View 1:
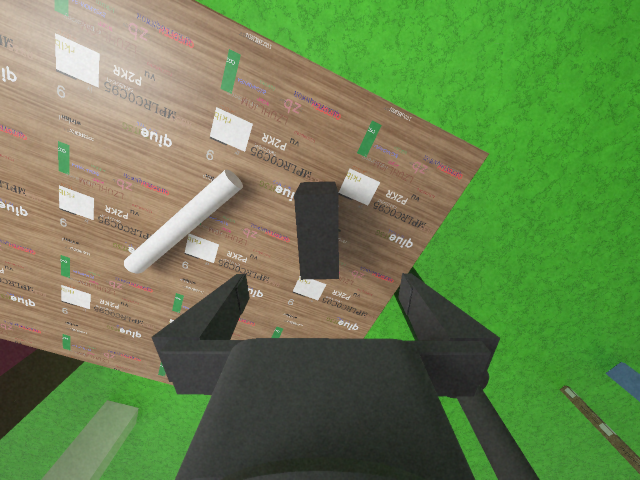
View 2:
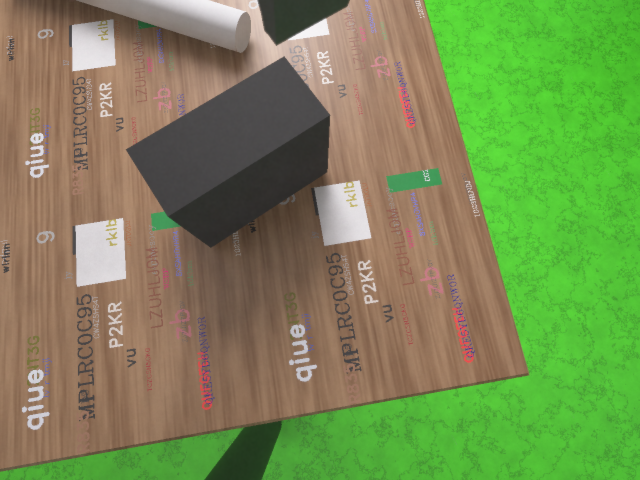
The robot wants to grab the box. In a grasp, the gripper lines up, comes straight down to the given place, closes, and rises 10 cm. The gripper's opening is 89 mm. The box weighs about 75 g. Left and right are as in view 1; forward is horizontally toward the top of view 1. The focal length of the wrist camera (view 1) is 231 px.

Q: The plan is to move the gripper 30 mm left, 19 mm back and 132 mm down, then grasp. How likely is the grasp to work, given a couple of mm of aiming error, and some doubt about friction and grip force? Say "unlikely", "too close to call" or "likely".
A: too close to call

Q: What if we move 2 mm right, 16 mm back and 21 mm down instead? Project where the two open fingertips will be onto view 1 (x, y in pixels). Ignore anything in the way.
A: (262, 287) and (390, 287)

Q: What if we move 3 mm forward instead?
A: (247, 281) and (400, 281)

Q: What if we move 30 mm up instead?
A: (229, 322) and (419, 322)

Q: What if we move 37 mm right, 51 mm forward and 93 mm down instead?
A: (315, 175) and (418, 174)

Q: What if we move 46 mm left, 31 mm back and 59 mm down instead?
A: (220, 276) and (322, 276)

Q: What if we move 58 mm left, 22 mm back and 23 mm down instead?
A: (181, 292) and (304, 292)

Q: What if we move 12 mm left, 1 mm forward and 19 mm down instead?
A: (237, 267) and (372, 267)

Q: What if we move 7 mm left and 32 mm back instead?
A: (243, 327) and (382, 327)
